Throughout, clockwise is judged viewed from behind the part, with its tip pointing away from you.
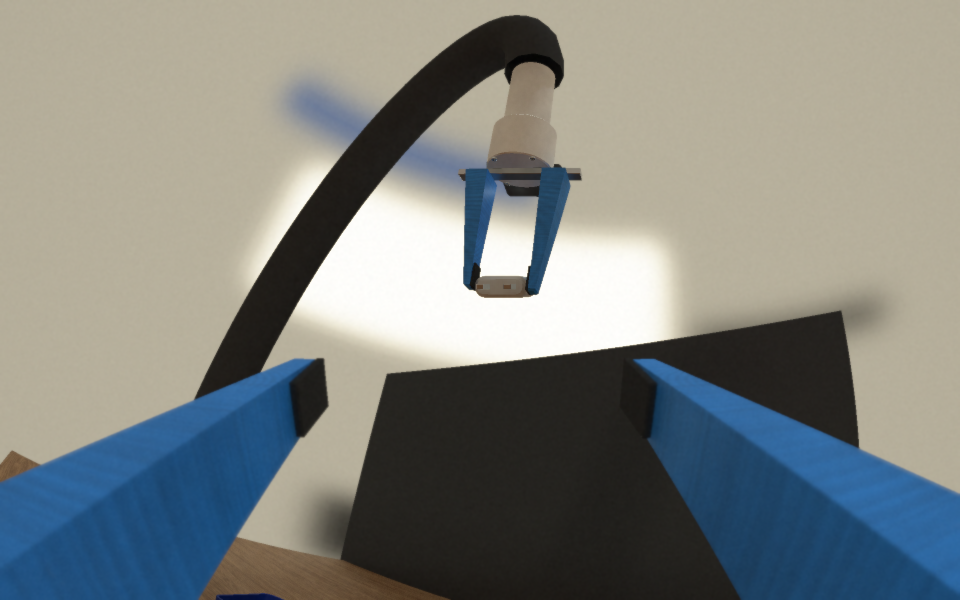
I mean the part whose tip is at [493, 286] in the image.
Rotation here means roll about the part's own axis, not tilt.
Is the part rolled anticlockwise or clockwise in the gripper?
Clockwise

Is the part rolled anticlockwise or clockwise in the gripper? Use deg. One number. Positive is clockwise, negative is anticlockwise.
4
